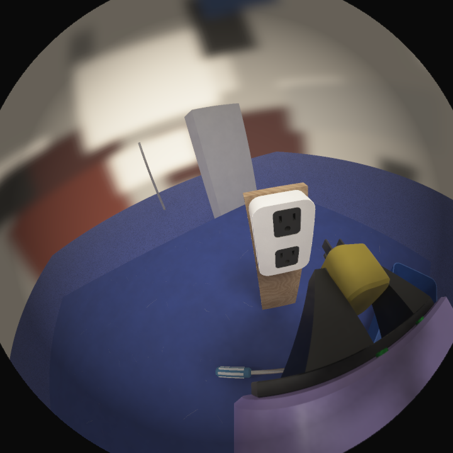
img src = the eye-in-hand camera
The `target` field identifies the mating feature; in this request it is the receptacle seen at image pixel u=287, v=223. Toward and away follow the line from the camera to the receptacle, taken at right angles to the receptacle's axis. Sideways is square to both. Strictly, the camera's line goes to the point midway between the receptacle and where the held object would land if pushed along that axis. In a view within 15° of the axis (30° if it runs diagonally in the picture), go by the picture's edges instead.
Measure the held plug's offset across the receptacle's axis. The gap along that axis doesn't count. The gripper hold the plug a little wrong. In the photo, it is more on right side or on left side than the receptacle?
Right side

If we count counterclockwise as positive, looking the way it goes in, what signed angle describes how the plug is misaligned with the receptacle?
-12°

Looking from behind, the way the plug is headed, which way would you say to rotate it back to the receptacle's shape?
Counterclockwise.
